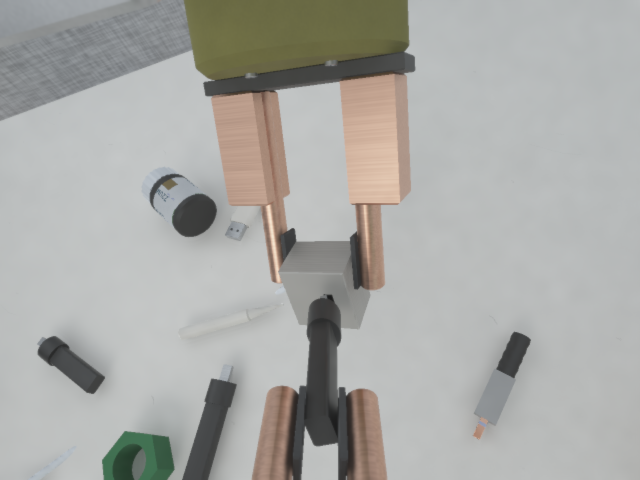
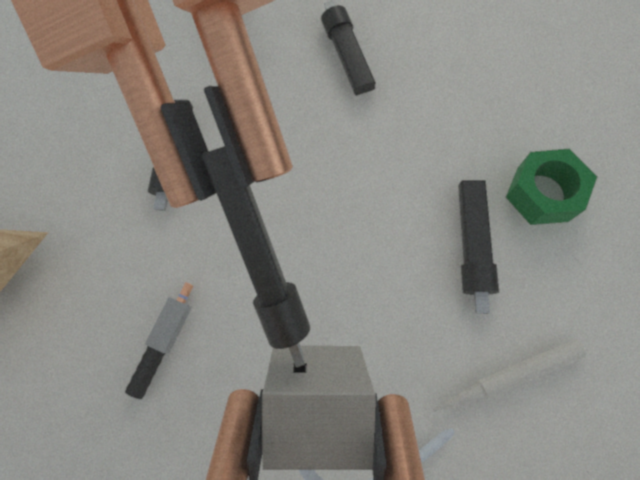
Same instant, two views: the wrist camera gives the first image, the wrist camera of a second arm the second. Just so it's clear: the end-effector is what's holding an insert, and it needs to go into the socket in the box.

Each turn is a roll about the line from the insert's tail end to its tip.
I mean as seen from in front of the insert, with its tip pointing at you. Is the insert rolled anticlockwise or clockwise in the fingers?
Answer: Clockwise
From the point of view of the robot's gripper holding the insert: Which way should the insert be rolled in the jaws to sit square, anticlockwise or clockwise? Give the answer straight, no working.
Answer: Clockwise
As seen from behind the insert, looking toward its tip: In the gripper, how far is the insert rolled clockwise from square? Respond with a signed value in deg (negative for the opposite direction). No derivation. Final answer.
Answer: -17
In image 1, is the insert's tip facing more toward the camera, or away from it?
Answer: Away
